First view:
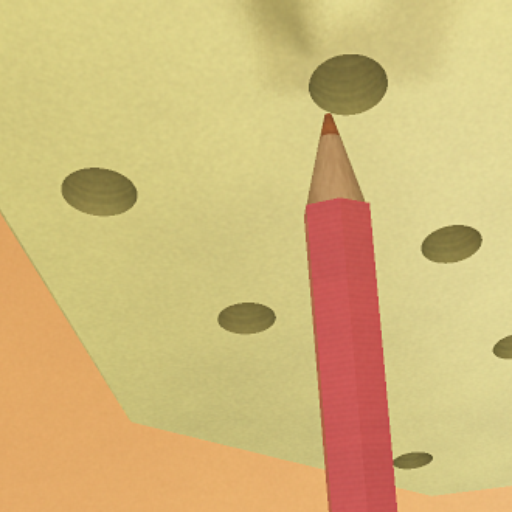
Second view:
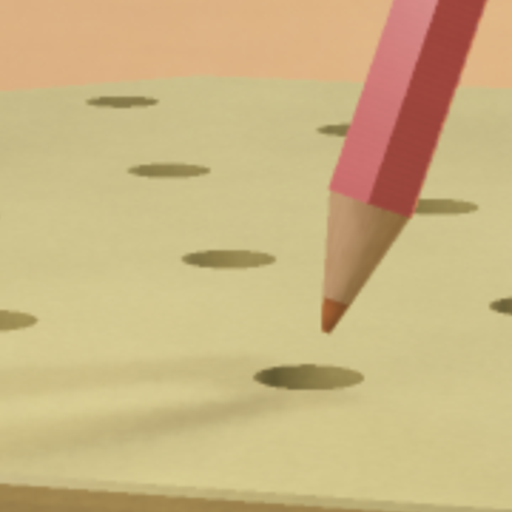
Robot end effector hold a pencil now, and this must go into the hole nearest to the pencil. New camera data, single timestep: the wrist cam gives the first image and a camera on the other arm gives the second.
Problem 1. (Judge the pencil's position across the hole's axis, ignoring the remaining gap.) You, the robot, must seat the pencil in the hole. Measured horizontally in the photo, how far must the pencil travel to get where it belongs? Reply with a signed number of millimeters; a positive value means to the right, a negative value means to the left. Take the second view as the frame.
-1.3 mm

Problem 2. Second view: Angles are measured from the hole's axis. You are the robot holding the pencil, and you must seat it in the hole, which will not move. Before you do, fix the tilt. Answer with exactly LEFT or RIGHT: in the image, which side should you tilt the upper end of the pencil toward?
LEFT

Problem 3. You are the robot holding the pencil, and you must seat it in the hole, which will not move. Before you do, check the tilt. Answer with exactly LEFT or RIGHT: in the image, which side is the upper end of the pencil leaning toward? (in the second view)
RIGHT

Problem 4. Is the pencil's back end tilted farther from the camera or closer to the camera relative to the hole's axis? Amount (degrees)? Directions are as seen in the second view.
Farther, 9.5°

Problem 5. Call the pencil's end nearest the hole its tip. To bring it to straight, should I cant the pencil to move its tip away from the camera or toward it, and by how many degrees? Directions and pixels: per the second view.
Tip away from the camera, 9.5°

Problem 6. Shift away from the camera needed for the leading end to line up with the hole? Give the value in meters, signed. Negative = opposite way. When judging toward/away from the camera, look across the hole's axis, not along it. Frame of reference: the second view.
0.0023

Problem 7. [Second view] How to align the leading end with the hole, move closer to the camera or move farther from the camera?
Farther

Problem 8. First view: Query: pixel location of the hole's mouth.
[348, 85]

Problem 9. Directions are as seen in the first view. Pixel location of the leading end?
[328, 114]

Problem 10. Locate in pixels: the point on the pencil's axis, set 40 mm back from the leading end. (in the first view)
[360, 489]

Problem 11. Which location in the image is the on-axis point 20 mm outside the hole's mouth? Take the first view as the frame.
[370, 233]

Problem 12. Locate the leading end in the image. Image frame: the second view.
[325, 332]

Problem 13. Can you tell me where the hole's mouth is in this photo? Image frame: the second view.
[308, 377]

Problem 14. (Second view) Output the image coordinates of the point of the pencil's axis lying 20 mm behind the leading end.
[411, 85]

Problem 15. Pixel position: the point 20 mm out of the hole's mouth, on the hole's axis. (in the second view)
[310, 121]

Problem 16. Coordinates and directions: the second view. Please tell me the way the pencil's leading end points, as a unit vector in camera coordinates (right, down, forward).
[-0.33, 0.94, -0.01]

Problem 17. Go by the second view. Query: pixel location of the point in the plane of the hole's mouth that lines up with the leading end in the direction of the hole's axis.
[325, 384]

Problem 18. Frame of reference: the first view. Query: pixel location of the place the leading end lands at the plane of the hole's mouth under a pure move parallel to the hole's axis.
[324, 87]

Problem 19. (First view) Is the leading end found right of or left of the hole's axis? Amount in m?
Left, 0.0026 m

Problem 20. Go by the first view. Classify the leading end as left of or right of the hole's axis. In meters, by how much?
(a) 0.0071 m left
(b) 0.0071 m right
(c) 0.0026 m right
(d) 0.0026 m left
d
